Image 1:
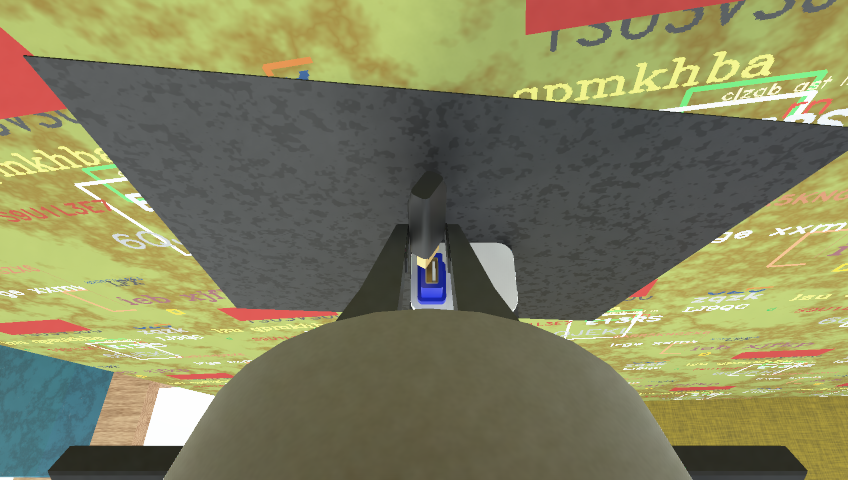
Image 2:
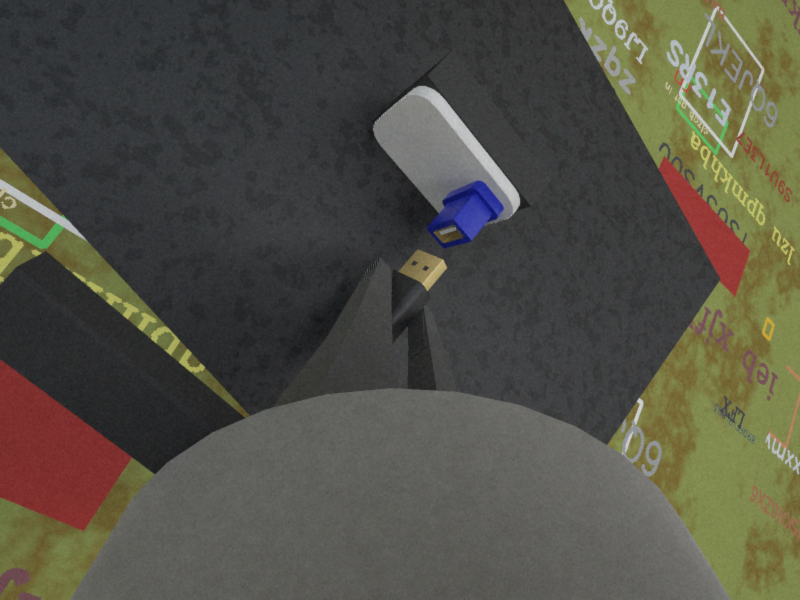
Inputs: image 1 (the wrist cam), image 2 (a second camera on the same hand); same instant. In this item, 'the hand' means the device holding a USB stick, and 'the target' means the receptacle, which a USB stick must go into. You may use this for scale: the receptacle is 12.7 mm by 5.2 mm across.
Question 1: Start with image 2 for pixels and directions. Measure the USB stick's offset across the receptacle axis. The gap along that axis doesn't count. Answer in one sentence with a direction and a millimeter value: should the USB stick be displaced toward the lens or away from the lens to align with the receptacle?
It should be displaced 3 mm toward the lens.

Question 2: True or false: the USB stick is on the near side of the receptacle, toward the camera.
False

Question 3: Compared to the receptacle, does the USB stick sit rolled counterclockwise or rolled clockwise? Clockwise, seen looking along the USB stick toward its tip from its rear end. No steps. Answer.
clockwise

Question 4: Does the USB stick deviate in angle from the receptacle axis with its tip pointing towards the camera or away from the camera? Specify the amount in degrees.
towards, 5 degrees

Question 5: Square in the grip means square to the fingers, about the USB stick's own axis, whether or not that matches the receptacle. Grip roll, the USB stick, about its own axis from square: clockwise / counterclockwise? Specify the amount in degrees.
clockwise, 31 degrees
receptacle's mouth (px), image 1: (431, 270)
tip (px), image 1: (428, 257)
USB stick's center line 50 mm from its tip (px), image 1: (427, 184)
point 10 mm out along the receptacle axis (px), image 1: (432, 261)
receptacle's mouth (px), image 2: (448, 234)
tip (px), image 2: (432, 258)
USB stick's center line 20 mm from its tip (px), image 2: (395, 300)
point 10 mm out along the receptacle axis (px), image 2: (431, 254)
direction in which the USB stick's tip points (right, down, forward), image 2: [0.62, -0.73, 0.28]
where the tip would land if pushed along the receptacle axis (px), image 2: (447, 239)
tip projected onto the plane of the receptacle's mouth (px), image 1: (428, 265)
